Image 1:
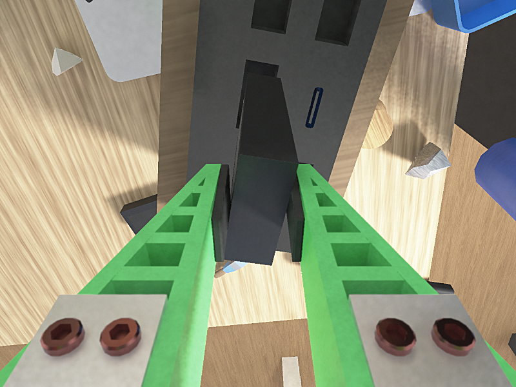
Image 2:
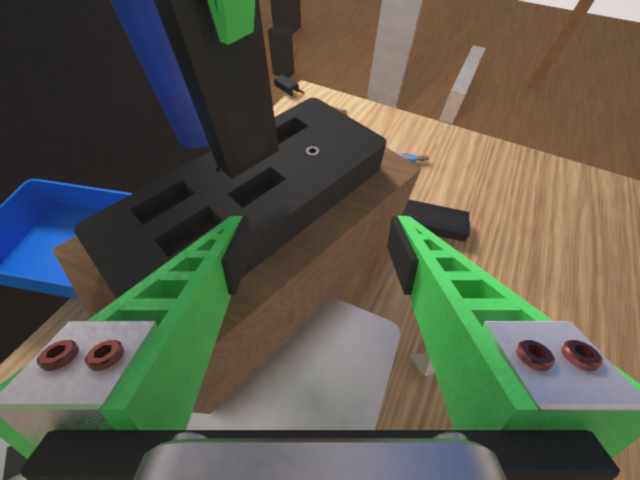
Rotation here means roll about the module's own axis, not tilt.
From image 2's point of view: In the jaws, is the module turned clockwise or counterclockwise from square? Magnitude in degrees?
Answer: 9.9° clockwise
